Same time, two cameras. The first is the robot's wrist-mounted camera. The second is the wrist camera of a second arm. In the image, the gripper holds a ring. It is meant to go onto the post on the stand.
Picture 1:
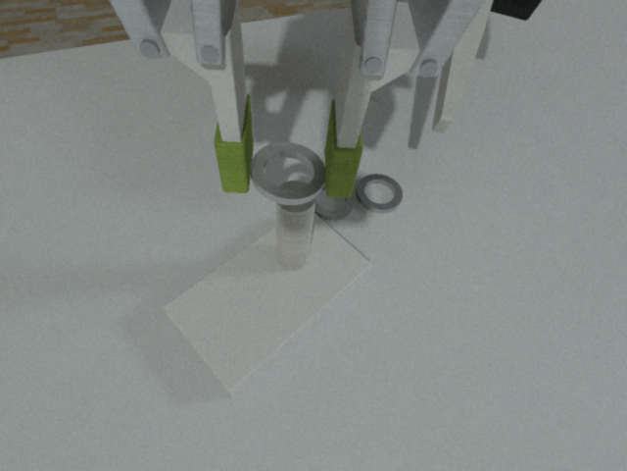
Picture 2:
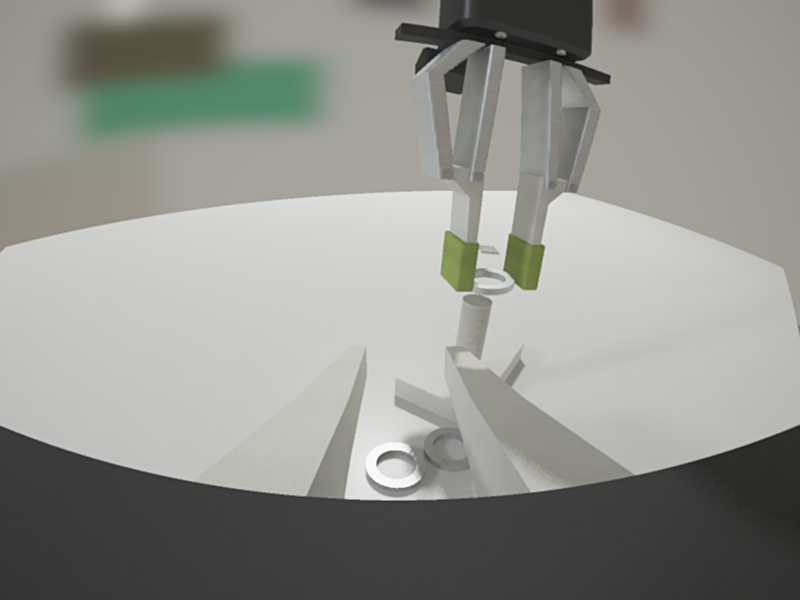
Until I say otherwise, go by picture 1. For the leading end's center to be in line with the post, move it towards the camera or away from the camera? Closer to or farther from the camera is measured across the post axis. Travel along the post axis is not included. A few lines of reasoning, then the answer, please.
Picture 1: leading end at (288, 176), post at (295, 196)
Picture 2: leading end at (487, 284), post at (477, 300)
Let g be the gap along the axis, d the offset away from picture 1's camera, and s the offset to the right in picture 1
s ≈ -3.6 mm
In picture 1 it looks 7.9 mm out along the axis: 0.63 g + 0.78 d + 0.01 s = 7.9
In picture 2 it looks 9.7 mm out along the axis: 0.92 g - 0.35 d - 0.18 s = 9.7
Solving: g = 10.5 mm, d = 1.7 mm
Final answer: towards
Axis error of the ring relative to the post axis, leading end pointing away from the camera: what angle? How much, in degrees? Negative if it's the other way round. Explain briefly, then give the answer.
Leading end at (288, 176)
10 mm back along its center line: (290, 158)
If it were straight, that would be at (288, 158)
The difference has a component of 0.1 px towards the camera
At about 1.88 px/mm, that's 0.1 / 1.88 = 0.1 mm
Its tail end leans asin(0.1 / 10) = 1° that way, so its leading end points away from the camera
Final answer: 1
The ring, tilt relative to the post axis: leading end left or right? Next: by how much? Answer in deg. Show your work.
Leading end at (288, 176)
10 mm back along its center line: (290, 158)
If it were straight, that would be at (288, 158)
The difference has a component of 2.3 px right
At about 2.58 px/mm, that's 2.3 / 2.58 = 0.9 mm
Its tail end leans asin(0.9 / 10) = 5° that way, so its leading end points left
Final answer: left, 5°
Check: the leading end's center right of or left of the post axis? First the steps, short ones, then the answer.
Leading end at (288, 176), post at (295, 196)
Gap along the axis ≈ 10.5 mm
Pushed straight on, it lands at (287, 192)
Its miss has a component of 8.3 px left
Scale that way ≈ 2.32 px/mm
Offset = 8.3 / 2.32 = 3.6 mm
Final answer: left
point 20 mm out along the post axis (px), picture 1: (297, 163)
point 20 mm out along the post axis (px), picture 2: (482, 267)
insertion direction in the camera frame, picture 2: [-0.07, 0.91, 0.42]
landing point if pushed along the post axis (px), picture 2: (484, 301)
